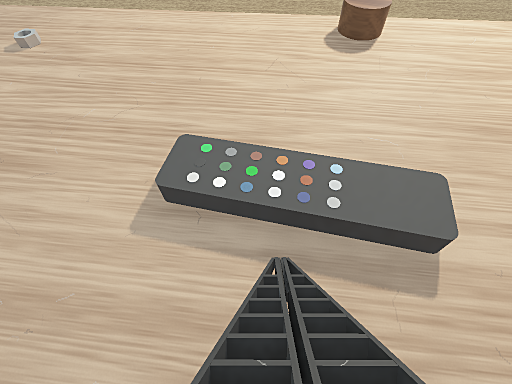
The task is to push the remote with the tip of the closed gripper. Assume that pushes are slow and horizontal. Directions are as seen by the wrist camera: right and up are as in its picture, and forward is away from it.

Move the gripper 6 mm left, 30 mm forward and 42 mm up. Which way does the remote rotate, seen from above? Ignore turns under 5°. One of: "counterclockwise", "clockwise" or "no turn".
clockwise

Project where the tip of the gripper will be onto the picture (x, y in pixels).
(265, 182)

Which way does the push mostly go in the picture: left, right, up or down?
up

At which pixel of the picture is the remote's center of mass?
(297, 188)
